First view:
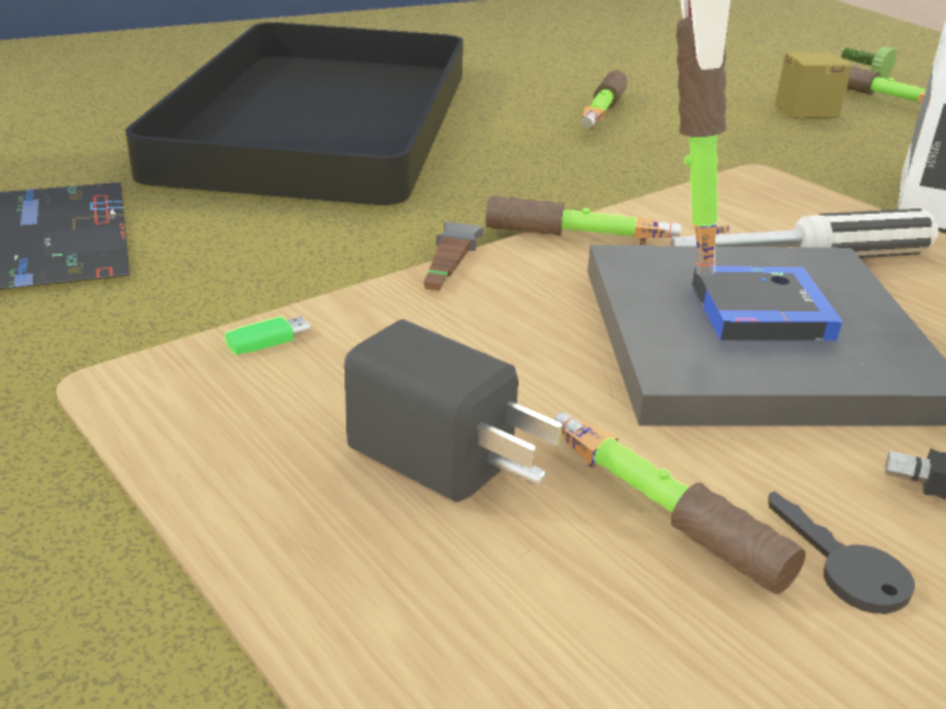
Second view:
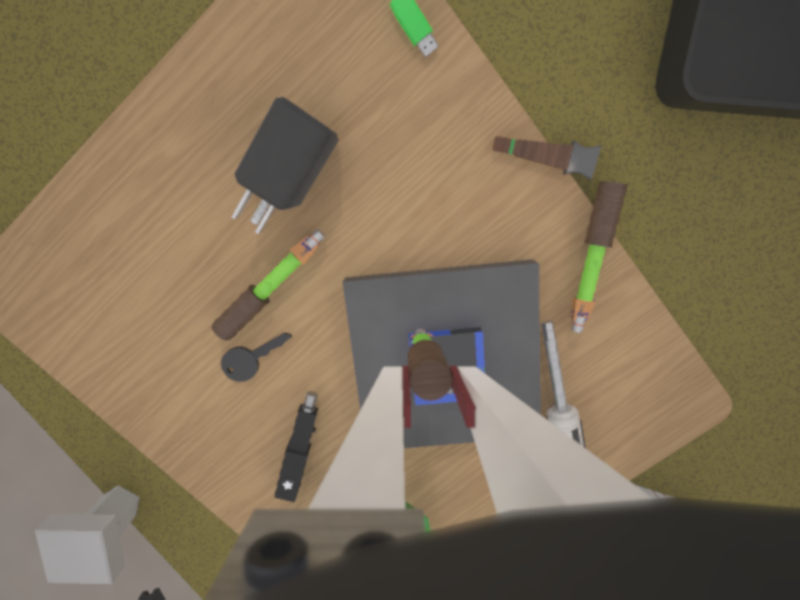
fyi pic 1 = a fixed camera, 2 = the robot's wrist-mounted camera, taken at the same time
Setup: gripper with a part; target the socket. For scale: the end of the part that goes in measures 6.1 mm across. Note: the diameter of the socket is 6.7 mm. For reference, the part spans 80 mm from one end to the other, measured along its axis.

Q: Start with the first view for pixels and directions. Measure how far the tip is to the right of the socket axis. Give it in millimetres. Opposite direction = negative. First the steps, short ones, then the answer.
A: Tip at [705, 271], socket at [780, 280]
Gap along the axis ≈ 14.7 mm
Pushed straight in, it lands at [698, 311]
Its miss has a component of 73.7 px to the left
Scale that way ≈ 3.0 px/mm
Offset = 73.7 / 3.0 = 24.6 mm
=> -24.6
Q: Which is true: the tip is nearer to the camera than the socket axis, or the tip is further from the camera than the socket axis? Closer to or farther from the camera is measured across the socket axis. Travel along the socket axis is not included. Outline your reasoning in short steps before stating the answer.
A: The first view: tip at [705, 271], socket at [780, 280]
The second view: tip at [420, 334], socket at [466, 381]
Let g be the gap along the axis, d the offset away from the first view's camera, and s the offset to the right in the first view
s ≈ -24.5 mm
In the first view it looks -1.8 mm out along the axis: 0.9 g + 0.43 d + 0.02 s = -1.8
In the second view it looks -14.5 mm across the axis (right is positive): 0.83 d - 0.56 s = -14.5
Solving: g = 14.8 mm, d = -34.0 mm
=> Nearer
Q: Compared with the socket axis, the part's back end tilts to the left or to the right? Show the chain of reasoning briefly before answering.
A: Tip at [705, 271]
50 mm back along its center line: [702, 123]
If it were straight, that would be at [733, 122]
The difference has a component of 29.5 px to the left
At about 3.42 px/mm, that's 29.5 / 3.42 = 8.6 mm
Its back end leans asin(8.6 / 50) = 10° that way, so its tip points to the right
=> Left
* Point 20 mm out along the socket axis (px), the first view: [792, 228]
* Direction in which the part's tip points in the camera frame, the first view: [0.14, 0.84, 0.53]
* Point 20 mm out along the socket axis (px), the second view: [472, 399]
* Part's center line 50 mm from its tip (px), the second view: [425, 358]
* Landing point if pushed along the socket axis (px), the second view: [419, 324]
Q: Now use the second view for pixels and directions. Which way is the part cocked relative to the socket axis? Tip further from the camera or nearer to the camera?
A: Further
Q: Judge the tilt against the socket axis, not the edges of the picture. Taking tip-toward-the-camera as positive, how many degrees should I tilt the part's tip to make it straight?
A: 10 degrees
